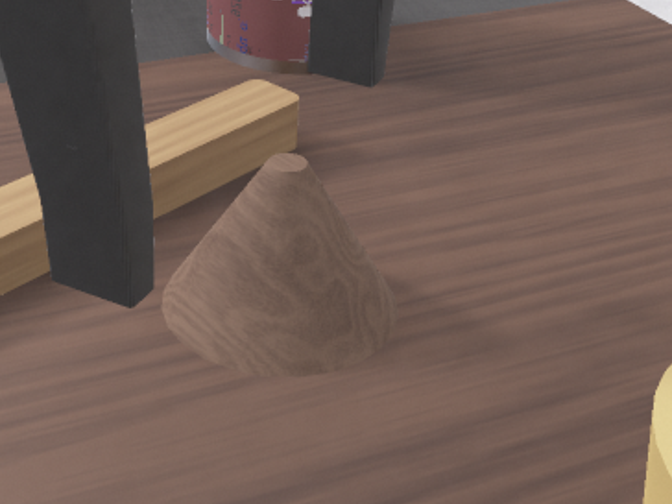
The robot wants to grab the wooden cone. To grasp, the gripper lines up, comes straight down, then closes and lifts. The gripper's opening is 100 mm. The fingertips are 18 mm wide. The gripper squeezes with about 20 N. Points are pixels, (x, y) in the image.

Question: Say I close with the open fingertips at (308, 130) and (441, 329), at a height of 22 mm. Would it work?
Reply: No
